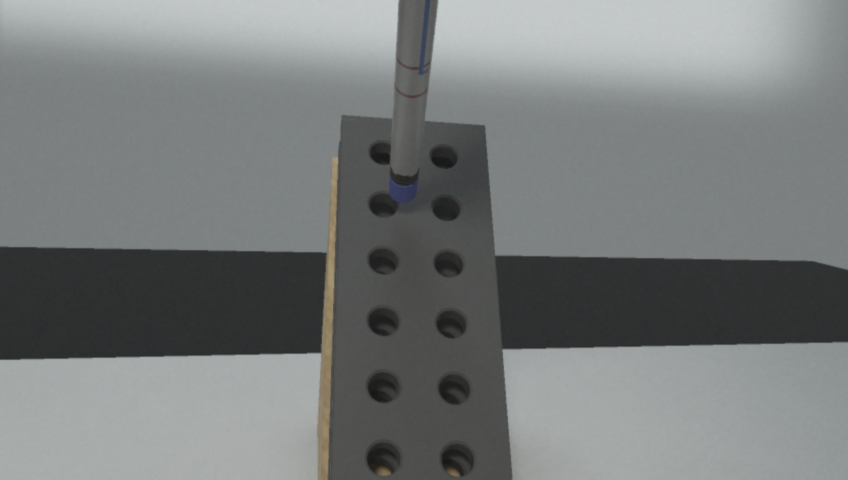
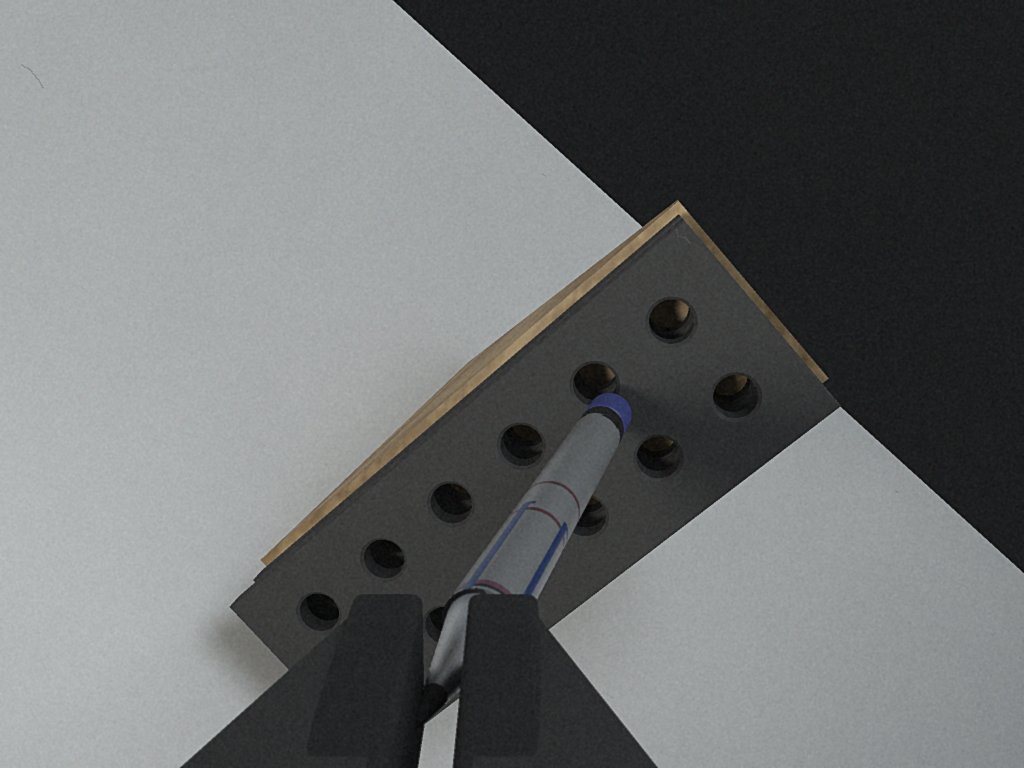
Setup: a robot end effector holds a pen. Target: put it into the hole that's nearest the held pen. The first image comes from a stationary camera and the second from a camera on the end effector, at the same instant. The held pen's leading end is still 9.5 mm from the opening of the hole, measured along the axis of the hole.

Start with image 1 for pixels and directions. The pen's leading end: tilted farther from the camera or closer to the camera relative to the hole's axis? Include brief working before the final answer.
If it were straight, the pen would be seen about 34° from end-on
It's seen about 28° from end-on
Its rear end leans 34 - 28 = 6° closer to the camera, so its leading end points farther from the camera
Final answer: Farther

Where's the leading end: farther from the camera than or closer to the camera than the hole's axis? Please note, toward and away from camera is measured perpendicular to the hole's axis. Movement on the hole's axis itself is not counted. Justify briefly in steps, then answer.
Image 1: leading end at (402, 191), hole at (383, 204)
Image 2: leading end at (610, 413), hole at (594, 385)
Let g be the gap along the axis, d the offset away from image 1's camera, and s the offset to the right in image 1
s ≈ 6.2 mm
In image 1 it looks 6.1 mm out along the axis: 0.55 g + 0.84 d - 0.01 s = 6.1
In image 2 it looks 6.1 mm out along the axis: 0.22 g - 0.61 d + 0.76 s = 6.1
Solving: g = 9.5 mm, d = 1.1 mm
Final answer: Farther

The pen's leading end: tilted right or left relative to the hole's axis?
Right
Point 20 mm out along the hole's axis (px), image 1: (389, 175)
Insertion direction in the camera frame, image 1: [-0.15, 0.50, 0.85]
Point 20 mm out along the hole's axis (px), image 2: (591, 404)
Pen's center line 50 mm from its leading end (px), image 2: (572, 474)
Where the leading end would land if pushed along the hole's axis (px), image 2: (611, 404)
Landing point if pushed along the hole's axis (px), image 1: (399, 205)
